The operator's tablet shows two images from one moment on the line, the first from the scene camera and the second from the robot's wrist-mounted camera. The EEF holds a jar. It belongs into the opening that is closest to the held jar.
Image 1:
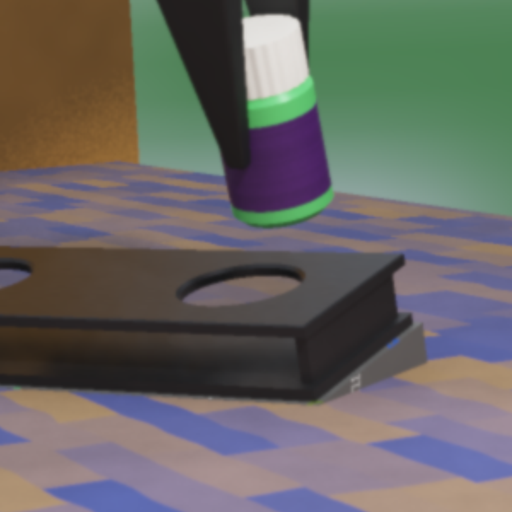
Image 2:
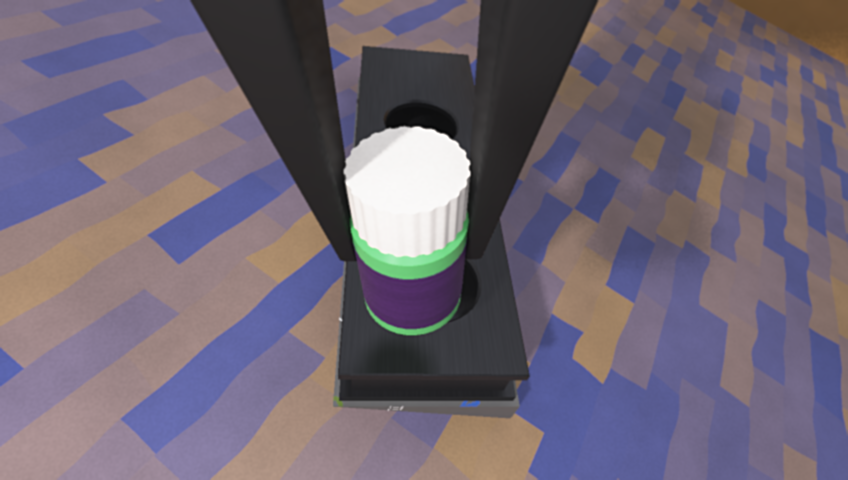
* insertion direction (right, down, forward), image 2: [-0.11, 0.63, 0.77]
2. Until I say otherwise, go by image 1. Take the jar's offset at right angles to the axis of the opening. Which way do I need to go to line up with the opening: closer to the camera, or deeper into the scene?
Deeper into the scene.
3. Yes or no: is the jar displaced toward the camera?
Yes
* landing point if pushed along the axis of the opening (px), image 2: (405, 336)
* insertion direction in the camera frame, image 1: [0.14, 0.94, 0.30]
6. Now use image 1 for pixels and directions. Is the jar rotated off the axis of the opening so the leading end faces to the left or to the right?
right
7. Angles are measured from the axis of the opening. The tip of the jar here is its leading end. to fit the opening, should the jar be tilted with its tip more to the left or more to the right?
left
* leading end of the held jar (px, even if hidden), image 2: (412, 295)
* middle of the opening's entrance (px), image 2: (431, 279)
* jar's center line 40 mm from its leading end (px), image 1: (252, 49)
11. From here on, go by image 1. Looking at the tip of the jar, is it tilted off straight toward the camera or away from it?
Away
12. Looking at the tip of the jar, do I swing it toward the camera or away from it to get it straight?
Toward
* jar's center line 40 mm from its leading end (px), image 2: (407, 182)
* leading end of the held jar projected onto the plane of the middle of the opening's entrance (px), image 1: (296, 298)
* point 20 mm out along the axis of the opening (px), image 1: (228, 205)
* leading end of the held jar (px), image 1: (284, 210)
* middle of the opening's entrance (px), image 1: (240, 284)
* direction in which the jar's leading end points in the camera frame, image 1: [0.18, 0.90, 0.41]
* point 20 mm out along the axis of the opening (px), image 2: (440, 238)
